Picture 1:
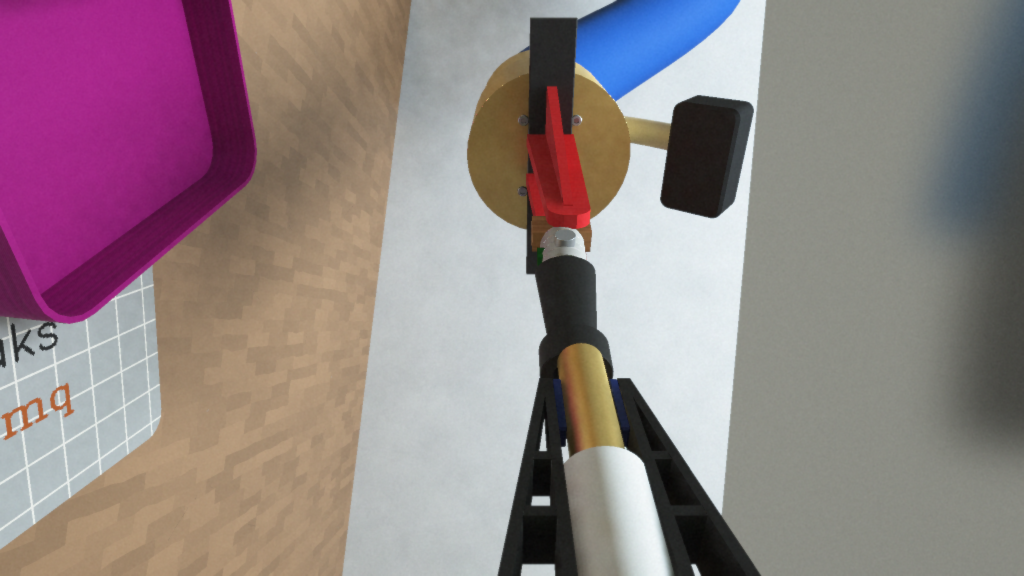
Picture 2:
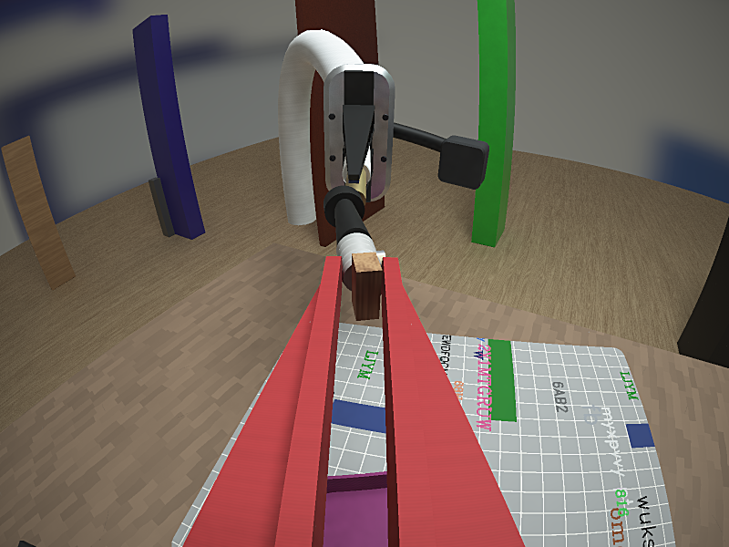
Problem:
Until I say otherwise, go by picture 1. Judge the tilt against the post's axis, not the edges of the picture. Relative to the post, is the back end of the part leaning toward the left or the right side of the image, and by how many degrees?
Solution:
Toward the right side, 3 degrees

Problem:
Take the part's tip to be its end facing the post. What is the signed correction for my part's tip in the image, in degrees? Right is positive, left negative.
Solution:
3°

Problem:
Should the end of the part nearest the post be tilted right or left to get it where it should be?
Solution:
right

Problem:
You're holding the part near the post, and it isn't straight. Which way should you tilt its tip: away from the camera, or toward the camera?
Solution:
toward

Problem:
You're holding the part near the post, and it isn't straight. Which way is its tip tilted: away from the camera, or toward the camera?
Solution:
away

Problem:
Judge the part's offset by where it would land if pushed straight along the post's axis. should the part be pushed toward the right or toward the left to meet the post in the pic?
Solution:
toward the right

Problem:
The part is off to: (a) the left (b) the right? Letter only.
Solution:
a

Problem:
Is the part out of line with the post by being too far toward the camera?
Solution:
No

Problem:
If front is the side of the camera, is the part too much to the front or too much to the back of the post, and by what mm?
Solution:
Too much to the back, 5.3 mm.

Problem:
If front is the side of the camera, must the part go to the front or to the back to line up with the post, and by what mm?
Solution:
To the front, 5.3 mm.
